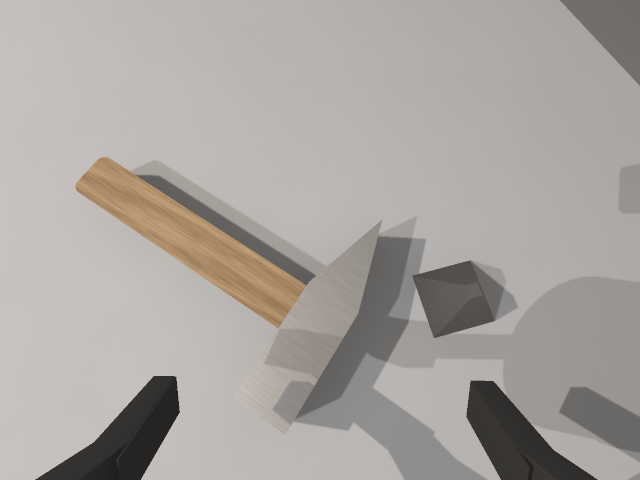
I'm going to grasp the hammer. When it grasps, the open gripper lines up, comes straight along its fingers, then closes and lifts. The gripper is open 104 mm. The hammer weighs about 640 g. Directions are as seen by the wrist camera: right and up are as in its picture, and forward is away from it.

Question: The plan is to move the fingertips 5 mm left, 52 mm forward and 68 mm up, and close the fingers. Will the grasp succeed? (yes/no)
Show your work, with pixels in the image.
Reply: Open fingertips: (210, 216) and (414, 218)
Their height above the table: 39 mm
Way in: clear.
Between the pads: nothing. They close 7 mm short of it.
Answer: no

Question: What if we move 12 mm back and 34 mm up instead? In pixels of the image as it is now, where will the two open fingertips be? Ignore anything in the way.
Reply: (162, 306) and (484, 310)

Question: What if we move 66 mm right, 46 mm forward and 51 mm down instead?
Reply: (350, 455) and (562, 459)
